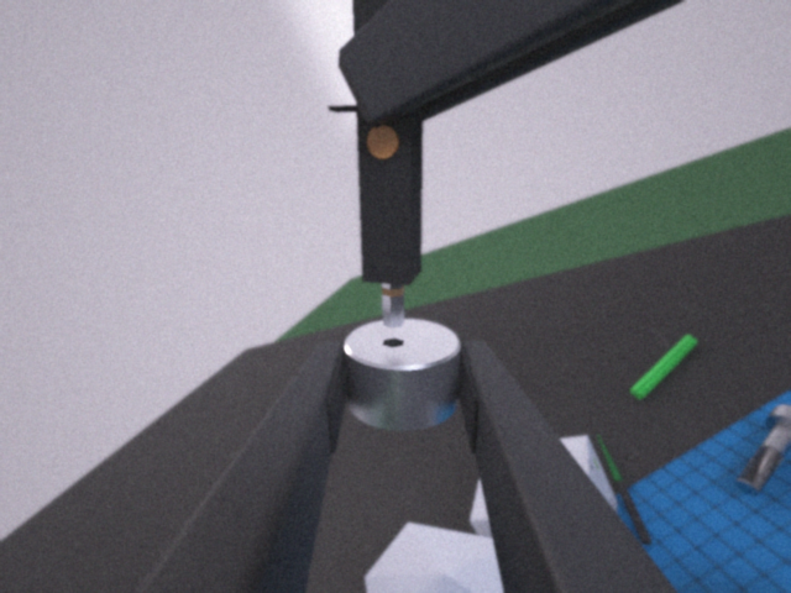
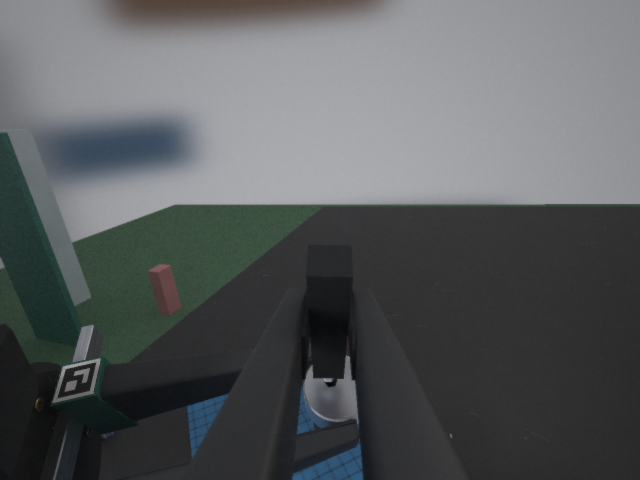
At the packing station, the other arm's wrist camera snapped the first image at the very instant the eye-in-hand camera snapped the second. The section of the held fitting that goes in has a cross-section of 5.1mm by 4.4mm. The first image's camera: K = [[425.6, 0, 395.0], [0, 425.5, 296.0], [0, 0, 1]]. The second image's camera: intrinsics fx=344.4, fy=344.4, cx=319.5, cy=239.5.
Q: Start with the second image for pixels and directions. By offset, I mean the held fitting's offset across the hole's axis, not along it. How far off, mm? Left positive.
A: 1.1 mm
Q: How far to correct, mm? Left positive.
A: -1.1 mm
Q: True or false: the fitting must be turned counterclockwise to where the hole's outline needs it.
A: True
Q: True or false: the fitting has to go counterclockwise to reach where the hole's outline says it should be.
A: True.
